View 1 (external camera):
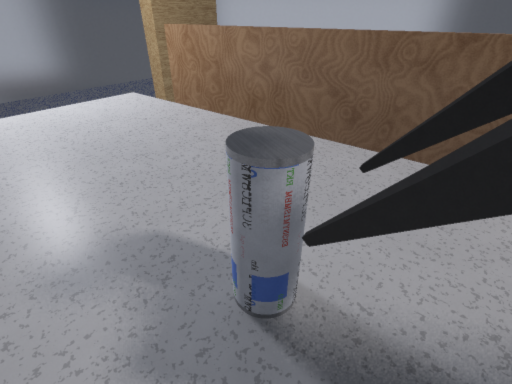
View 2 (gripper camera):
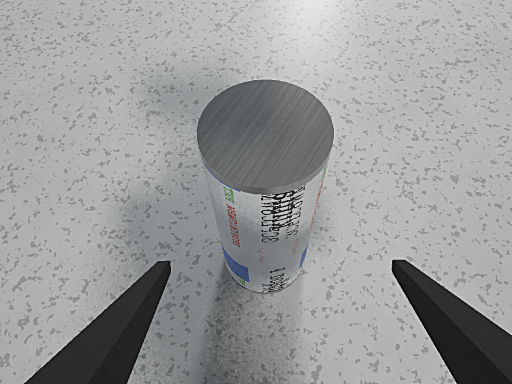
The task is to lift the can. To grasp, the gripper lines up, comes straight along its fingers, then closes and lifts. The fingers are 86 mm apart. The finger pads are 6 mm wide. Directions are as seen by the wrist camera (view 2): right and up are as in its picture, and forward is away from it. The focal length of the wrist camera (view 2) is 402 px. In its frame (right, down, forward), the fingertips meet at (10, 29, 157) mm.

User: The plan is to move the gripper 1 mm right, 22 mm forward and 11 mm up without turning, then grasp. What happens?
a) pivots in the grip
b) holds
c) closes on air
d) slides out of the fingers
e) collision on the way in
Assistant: d
